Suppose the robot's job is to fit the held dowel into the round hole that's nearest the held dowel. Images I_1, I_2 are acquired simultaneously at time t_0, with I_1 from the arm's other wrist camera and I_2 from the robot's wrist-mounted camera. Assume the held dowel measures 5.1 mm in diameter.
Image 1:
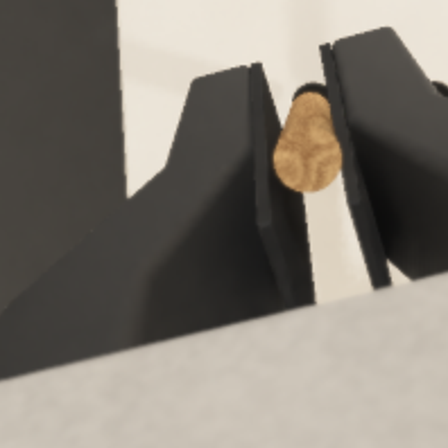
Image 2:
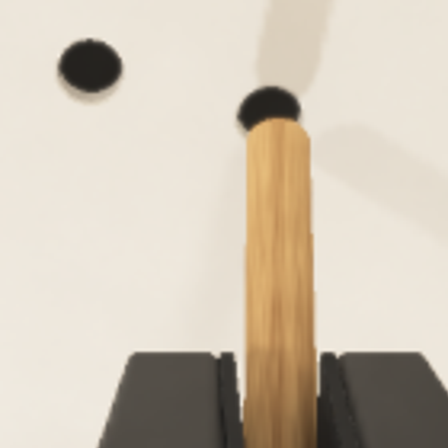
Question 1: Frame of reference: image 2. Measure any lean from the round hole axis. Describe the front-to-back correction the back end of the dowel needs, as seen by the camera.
Leaning toward the camera

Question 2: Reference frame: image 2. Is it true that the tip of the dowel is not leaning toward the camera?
No

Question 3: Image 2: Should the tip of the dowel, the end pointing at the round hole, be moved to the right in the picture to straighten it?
No
